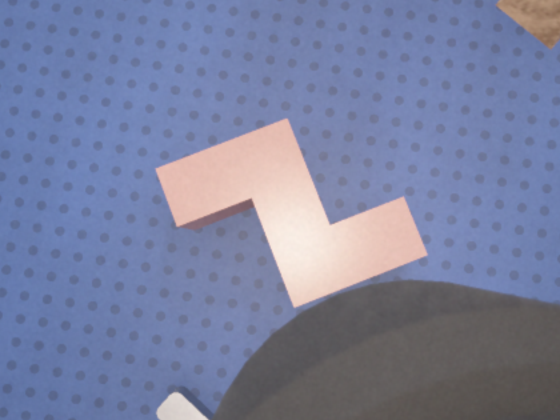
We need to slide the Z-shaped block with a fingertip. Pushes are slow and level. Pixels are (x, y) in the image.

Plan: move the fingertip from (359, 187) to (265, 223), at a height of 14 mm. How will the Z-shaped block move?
It slides along with almost no turn.

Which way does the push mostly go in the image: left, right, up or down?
left
